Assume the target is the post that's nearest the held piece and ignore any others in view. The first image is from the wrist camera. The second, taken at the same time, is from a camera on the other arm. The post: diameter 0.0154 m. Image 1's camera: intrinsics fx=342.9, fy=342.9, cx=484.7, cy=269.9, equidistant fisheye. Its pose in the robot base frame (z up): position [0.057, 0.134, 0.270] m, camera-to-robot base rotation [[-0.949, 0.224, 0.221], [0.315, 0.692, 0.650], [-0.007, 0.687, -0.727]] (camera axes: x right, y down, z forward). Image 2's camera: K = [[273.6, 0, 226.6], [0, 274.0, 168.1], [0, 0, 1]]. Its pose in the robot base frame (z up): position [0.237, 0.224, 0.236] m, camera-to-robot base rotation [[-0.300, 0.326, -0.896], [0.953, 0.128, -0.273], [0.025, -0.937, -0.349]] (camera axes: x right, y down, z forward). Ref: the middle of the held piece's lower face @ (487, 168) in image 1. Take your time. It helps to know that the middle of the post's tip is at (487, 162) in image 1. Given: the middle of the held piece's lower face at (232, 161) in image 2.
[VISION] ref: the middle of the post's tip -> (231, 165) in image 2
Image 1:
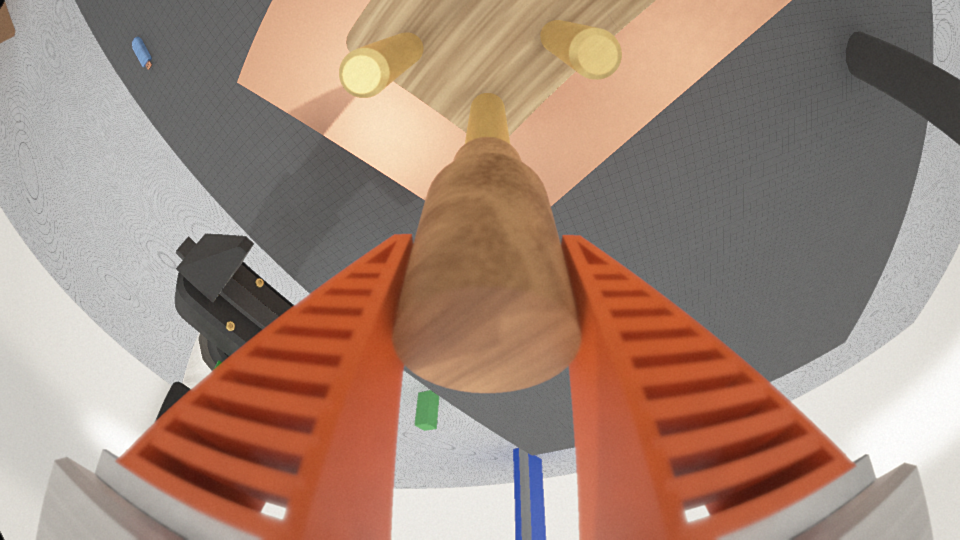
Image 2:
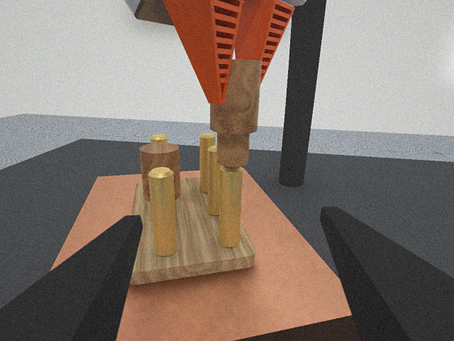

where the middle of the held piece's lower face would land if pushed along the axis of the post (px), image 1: (487, 164)
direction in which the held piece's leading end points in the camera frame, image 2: [-0.03, 0.94, 0.35]
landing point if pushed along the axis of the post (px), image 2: (232, 166)
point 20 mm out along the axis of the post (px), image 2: (232, 136)
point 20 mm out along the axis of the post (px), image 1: (487, 196)
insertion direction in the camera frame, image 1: [0.01, -0.69, 0.73]
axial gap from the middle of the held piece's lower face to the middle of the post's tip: 3 mm
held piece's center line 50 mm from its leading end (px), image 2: (235, 82)
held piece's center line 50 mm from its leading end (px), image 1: (486, 293)
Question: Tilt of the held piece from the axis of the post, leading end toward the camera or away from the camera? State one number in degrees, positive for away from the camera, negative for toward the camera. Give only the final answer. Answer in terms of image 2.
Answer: 0
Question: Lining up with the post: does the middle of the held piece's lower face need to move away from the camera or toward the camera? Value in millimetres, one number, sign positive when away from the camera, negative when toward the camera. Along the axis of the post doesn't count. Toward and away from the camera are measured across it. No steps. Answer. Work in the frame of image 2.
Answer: 0
